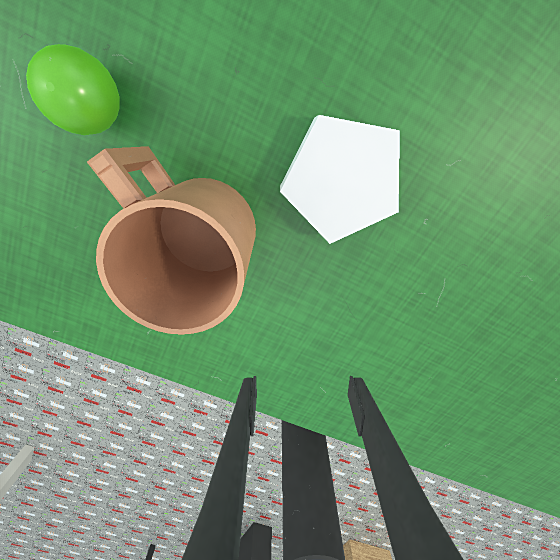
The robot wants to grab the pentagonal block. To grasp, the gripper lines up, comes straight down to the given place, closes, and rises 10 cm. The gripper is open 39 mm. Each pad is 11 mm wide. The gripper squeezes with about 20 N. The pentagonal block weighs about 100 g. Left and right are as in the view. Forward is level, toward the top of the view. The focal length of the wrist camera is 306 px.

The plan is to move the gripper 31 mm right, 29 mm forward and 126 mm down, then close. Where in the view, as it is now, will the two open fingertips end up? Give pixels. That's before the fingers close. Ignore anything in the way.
(307, 234) and (359, 234)

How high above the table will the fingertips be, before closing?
11 mm

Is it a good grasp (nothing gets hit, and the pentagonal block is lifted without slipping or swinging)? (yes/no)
no

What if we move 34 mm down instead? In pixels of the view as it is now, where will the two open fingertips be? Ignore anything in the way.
(260, 337) and (335, 337)

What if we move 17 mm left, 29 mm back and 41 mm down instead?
(233, 372) and (300, 372)

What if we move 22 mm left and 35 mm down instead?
(220, 336) and (293, 336)

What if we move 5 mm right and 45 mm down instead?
(270, 326) and (340, 326)

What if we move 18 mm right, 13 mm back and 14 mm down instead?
(295, 385) and (376, 385)

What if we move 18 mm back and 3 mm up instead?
(258, 422) and (346, 422)

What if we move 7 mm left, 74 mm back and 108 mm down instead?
(260, 358) and (306, 358)

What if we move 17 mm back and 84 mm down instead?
(265, 315) and (321, 315)
